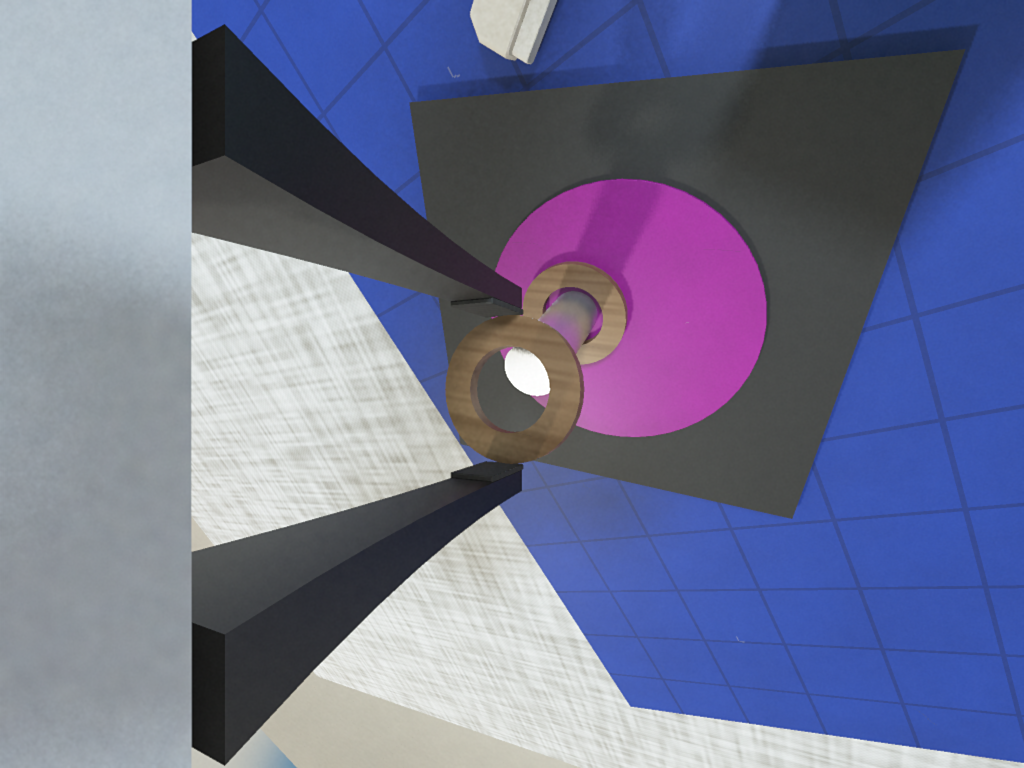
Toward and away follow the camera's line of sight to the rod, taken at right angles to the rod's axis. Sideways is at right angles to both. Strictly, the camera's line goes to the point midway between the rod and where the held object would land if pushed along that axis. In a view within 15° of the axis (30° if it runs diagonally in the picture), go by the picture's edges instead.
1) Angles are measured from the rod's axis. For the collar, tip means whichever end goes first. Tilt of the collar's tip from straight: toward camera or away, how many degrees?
Away, 23°

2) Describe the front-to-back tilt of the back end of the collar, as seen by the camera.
Leaning toward the camera

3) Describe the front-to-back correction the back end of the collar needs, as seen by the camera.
Leaning away from the camera

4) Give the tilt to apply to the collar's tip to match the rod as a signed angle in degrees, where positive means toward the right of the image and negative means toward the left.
-19°

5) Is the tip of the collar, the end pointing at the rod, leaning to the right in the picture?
Yes

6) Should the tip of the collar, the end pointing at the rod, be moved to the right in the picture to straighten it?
No

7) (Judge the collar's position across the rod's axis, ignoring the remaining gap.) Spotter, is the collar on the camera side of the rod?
Yes

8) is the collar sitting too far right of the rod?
no

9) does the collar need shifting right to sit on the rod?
yes
